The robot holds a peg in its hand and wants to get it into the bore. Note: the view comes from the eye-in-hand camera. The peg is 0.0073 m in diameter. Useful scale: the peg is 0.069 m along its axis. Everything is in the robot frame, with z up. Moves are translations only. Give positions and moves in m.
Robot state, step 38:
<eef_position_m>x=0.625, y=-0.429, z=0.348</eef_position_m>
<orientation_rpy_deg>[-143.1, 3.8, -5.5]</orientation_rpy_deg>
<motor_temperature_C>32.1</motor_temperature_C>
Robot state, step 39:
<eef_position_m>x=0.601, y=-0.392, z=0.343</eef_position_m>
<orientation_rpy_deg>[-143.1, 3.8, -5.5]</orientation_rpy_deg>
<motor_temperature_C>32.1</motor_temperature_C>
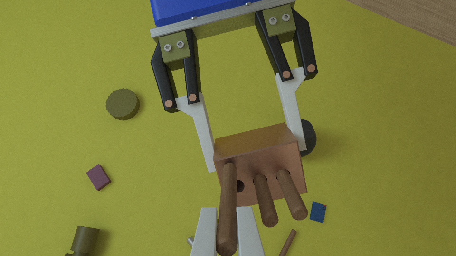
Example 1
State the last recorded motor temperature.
32.1 C
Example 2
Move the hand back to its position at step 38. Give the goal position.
x=0.625, y=-0.429, z=0.348
